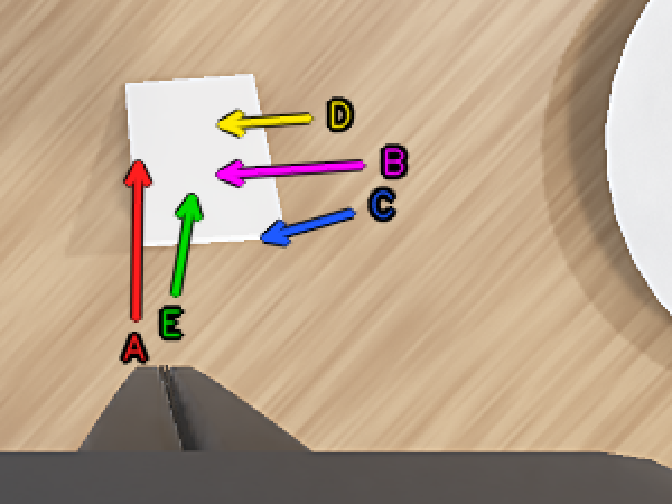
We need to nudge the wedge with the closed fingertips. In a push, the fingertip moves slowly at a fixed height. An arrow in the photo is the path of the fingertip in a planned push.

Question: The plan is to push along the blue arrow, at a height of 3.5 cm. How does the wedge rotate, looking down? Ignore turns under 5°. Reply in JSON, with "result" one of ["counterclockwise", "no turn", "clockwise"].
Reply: {"result": "clockwise"}
